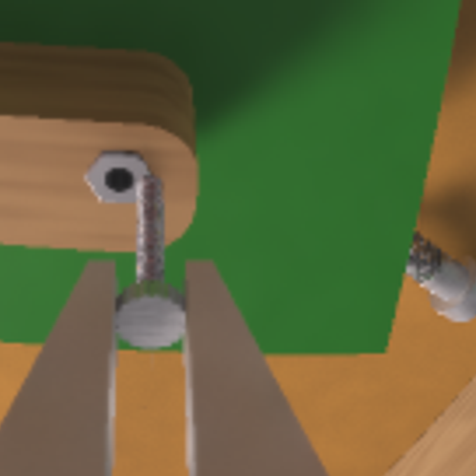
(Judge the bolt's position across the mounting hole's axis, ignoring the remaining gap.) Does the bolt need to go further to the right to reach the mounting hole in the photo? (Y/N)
N

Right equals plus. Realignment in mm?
-5 mm

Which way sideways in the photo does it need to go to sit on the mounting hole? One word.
left

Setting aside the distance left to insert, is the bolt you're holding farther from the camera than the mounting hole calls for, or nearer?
Nearer

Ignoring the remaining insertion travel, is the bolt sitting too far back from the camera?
No.
